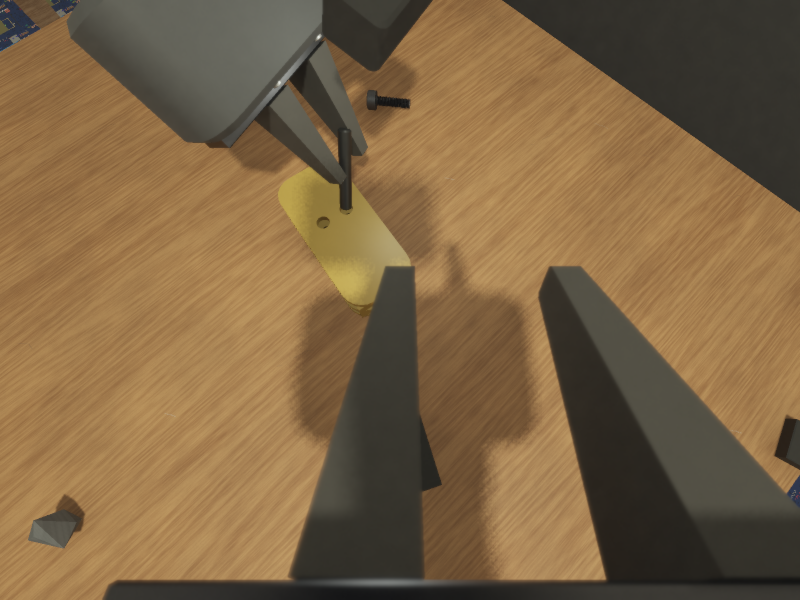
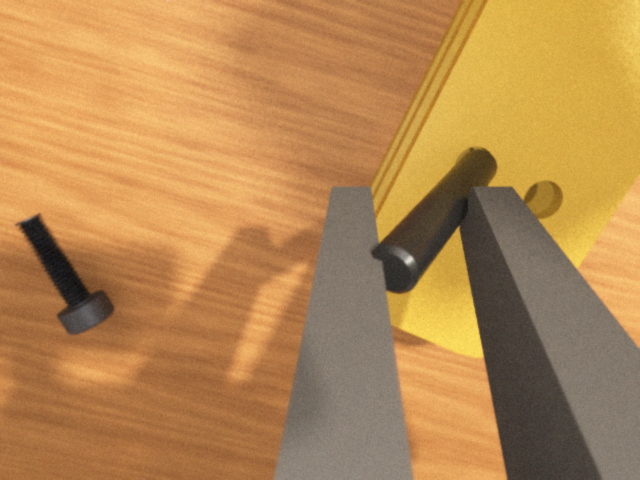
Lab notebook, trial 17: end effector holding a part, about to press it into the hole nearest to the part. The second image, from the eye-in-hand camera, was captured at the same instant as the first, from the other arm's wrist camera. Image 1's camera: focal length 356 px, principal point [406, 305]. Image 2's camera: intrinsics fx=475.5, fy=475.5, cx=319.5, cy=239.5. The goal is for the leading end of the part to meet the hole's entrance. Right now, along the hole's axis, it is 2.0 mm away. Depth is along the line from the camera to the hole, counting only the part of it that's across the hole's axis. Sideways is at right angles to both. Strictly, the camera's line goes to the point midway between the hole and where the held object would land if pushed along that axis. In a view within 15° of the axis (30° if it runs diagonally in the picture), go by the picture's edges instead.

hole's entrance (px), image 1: [346, 208]
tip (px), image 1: [345, 208]
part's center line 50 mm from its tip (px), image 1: [344, 133]
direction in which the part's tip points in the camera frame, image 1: [-0.10, 0.74, 0.67]
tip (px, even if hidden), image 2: [479, 165]
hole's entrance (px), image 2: [474, 166]
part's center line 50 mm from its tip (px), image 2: [396, 264]
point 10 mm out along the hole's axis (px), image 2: [488, 173]
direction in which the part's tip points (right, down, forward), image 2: [0.51, -0.42, 0.75]
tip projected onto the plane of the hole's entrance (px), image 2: [476, 164]
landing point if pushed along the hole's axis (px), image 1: [346, 209]
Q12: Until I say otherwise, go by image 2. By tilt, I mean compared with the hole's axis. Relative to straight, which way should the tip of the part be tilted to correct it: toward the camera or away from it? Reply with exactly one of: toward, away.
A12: toward
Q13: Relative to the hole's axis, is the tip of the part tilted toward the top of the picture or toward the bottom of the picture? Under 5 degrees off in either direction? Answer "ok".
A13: up
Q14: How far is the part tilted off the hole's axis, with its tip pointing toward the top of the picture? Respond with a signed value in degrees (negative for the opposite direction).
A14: 22
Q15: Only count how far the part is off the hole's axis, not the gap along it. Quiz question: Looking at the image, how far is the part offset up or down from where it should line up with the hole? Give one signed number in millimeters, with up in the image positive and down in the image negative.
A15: +0.7 mm
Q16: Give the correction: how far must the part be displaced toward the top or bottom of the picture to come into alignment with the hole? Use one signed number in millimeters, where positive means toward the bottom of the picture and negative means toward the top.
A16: +0.7 mm
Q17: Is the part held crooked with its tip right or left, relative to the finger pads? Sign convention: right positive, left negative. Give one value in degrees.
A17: 31
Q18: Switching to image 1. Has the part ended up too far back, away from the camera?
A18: No
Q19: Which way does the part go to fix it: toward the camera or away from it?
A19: Away from the camera, 0.7 mm.
